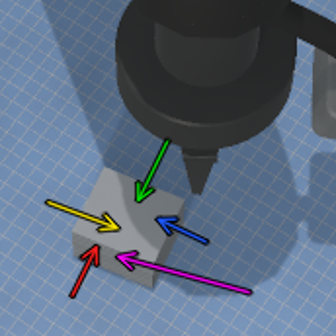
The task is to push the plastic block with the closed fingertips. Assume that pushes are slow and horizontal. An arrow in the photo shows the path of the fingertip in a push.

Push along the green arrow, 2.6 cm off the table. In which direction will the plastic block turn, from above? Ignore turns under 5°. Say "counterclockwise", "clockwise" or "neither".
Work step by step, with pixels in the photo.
The push goes from (167, 140) to (138, 200).
In the photo, it goes mostly down.
The center of mass is at (128, 227). Projected to the push's height, it's at (128, 220).
The push's line passes through the center of mass.
Pushing down, through the center of mass, slides it with almost no turn.
Answer: neither
